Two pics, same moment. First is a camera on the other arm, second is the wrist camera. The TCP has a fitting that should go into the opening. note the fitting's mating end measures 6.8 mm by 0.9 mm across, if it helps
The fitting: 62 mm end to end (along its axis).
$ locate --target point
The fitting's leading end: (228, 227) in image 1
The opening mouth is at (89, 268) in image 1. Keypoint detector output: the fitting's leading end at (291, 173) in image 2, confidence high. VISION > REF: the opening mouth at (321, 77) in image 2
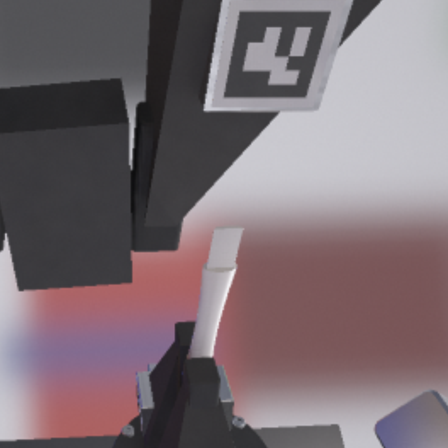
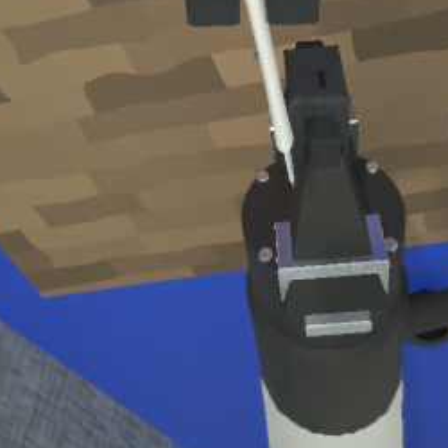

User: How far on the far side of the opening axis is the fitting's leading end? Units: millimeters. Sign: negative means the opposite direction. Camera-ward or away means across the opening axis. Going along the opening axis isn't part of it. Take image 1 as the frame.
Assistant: 15.8
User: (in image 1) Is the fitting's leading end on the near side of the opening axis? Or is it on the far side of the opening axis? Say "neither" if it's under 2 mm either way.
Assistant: far side
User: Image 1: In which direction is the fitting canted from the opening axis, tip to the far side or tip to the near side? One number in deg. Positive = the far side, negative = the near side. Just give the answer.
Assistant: -3.7
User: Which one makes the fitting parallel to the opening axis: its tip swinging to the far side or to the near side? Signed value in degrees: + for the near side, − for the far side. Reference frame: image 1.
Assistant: -3.7
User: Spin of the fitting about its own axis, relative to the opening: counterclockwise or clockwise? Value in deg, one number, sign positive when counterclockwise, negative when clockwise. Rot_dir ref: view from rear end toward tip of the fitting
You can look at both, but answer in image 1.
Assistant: -0.7
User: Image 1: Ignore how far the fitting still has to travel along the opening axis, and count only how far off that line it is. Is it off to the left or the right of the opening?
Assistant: right
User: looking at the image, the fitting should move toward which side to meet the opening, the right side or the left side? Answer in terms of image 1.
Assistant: the left side
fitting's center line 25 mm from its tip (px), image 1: (213, 297)
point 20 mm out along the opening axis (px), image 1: (94, 329)
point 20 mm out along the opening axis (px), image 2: (319, 25)
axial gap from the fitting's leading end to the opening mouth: 0.3 mm
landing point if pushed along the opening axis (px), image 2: (291, 173)
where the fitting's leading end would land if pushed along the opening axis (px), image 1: (228, 226)
